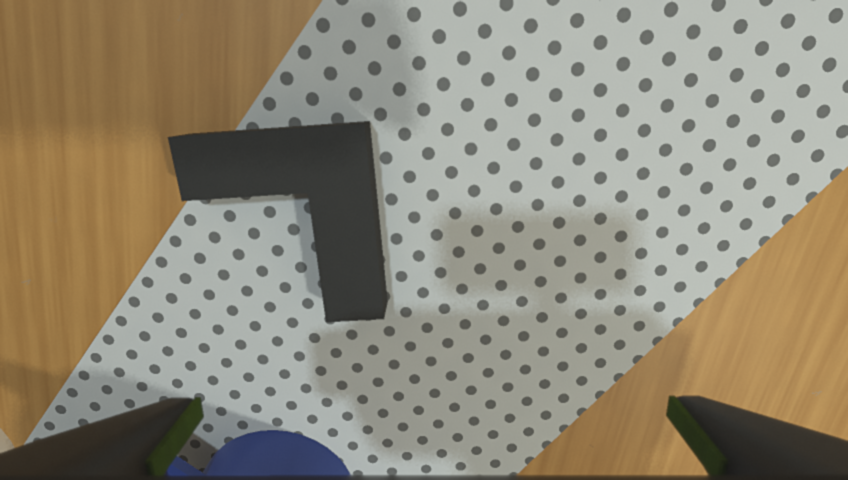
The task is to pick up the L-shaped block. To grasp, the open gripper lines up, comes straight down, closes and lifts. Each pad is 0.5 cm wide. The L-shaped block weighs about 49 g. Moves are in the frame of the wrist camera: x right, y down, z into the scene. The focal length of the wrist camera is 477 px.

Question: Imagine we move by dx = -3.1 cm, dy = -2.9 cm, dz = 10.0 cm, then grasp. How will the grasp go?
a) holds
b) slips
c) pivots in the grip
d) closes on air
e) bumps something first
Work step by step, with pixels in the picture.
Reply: Open fingertips: [238, 258] and [474, 256]
Their height above the table: 0.4 cm
Way in: clear.
The fingers overlap it by 1.3 cm from their tips.
Width at the pads: 2.4 cm
Once gripped, the pads press on it head-on.
Weight: about 49 g
Center of mass: [309, 200], 3.0 cm horizontally from the middle of where it's gripped
The pads can hold that.
Answer: a
